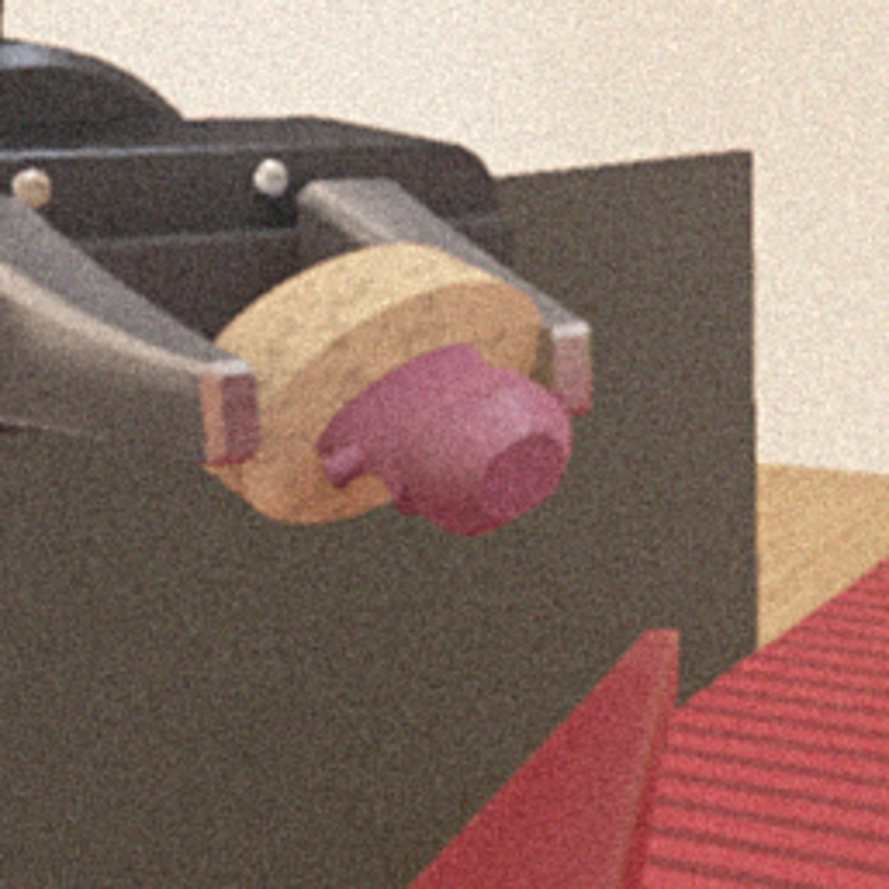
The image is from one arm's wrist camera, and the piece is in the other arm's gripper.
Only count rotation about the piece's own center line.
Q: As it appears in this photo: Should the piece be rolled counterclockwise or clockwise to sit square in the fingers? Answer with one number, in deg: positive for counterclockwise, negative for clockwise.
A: -26
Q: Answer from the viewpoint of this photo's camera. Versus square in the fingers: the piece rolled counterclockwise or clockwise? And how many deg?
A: Counterclockwise, 26°
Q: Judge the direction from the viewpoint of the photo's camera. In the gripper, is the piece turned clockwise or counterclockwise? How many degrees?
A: Counterclockwise, 26°
